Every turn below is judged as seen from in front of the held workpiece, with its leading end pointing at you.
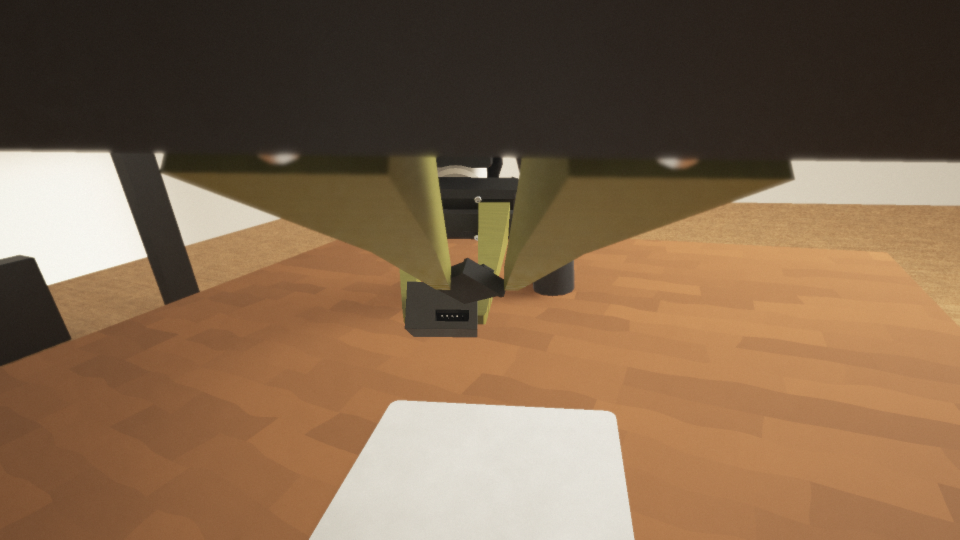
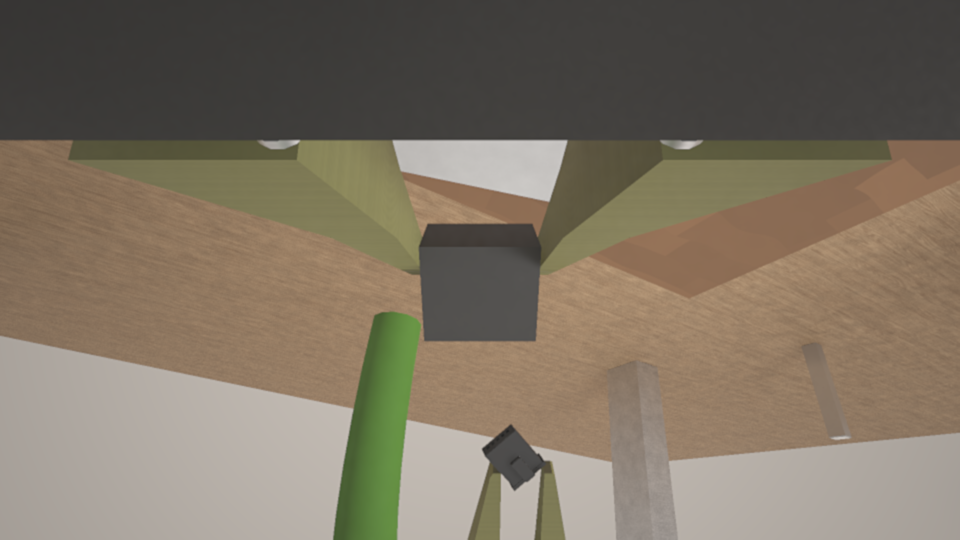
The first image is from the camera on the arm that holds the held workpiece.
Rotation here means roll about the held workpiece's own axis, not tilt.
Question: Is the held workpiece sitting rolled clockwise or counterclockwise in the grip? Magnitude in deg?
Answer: counterclockwise, 20°
